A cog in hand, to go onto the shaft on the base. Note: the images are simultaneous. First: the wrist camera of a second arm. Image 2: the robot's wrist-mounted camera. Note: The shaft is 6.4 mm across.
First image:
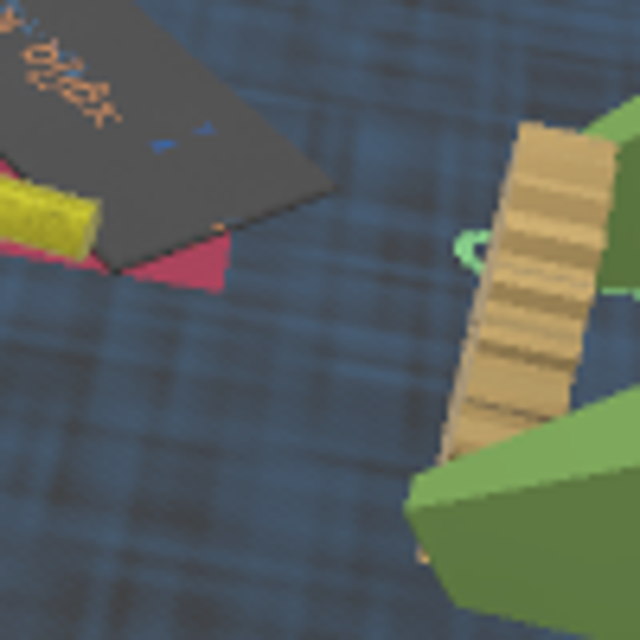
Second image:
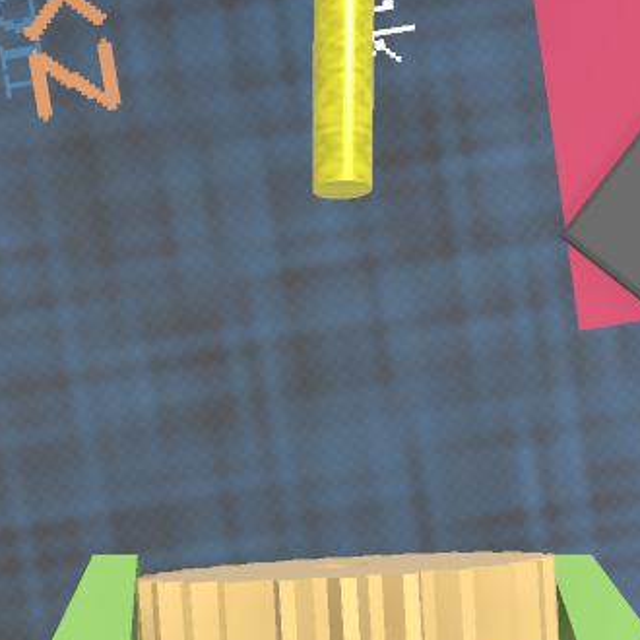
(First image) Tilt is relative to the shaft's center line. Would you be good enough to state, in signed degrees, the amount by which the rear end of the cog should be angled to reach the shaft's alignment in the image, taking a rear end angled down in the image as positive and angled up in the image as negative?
+3°
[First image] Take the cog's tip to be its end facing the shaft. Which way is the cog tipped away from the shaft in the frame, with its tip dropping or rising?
dropping
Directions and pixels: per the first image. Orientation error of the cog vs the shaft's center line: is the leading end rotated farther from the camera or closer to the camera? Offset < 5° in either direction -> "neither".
neither
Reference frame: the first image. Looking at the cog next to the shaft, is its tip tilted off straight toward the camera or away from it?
Its tip is tilted off toward the camera.
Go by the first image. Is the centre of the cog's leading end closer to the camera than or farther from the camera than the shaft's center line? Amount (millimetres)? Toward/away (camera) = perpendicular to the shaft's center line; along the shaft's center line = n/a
0 mm
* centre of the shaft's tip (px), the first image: [90, 232]
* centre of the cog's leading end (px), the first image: [470, 343]
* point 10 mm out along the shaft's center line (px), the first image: [181, 258]
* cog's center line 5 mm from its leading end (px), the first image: [519, 354]
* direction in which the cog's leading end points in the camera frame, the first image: [-0.96, -0.23, 0.14]
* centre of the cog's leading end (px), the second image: [338, 565]
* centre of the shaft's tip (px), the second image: [342, 190]
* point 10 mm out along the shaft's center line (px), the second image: [341, 283]
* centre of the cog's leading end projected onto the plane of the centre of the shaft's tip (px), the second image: [341, 190]
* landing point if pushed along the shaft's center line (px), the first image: [90, 233]
